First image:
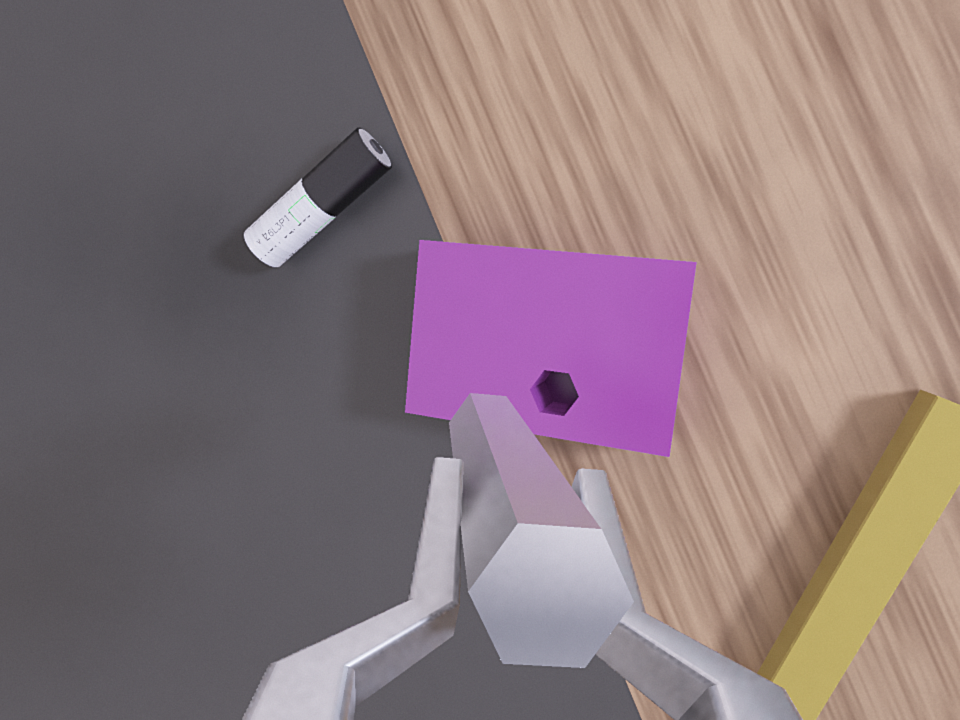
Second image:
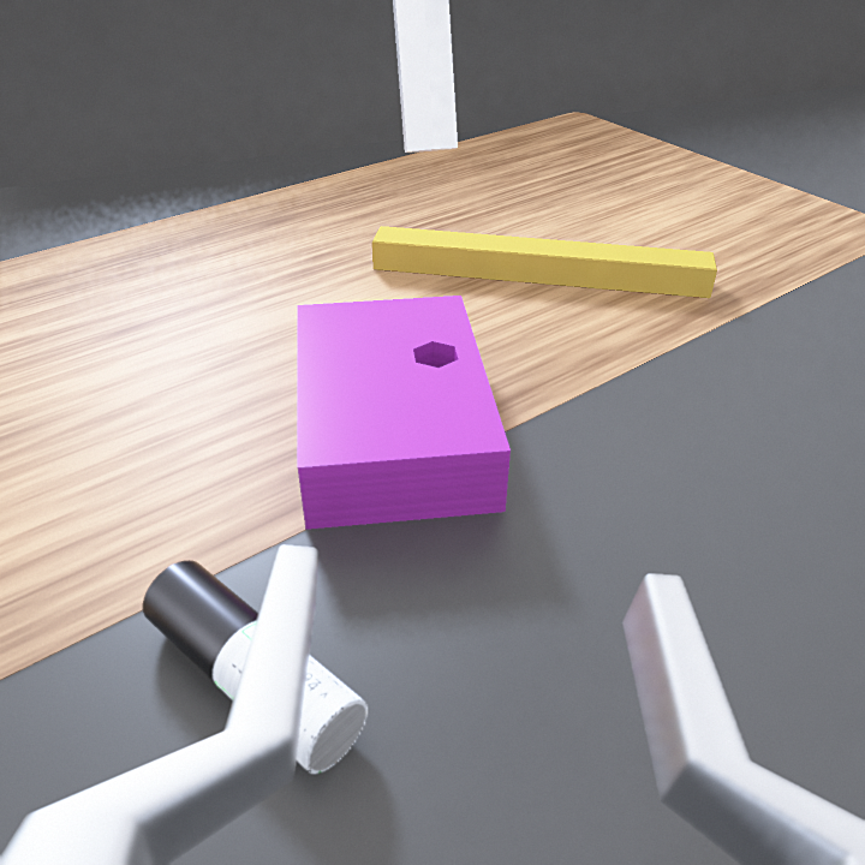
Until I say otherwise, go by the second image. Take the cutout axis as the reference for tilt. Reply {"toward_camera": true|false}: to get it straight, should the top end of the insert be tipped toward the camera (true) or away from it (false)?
{"toward_camera": true}
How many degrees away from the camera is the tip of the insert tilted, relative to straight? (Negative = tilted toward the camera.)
-21.5°
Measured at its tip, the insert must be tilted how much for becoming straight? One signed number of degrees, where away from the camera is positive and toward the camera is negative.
+21.5°
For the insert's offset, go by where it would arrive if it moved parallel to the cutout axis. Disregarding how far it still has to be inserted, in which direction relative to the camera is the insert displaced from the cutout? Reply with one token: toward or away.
toward
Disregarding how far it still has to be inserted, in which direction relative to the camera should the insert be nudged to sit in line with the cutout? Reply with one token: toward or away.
away
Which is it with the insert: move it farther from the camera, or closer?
Move it farther from the camera, 3 mm.
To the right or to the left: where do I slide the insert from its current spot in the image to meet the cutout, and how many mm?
To the right, 2 mm
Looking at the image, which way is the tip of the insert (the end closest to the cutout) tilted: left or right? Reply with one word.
right
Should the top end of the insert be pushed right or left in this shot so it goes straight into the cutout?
Right.
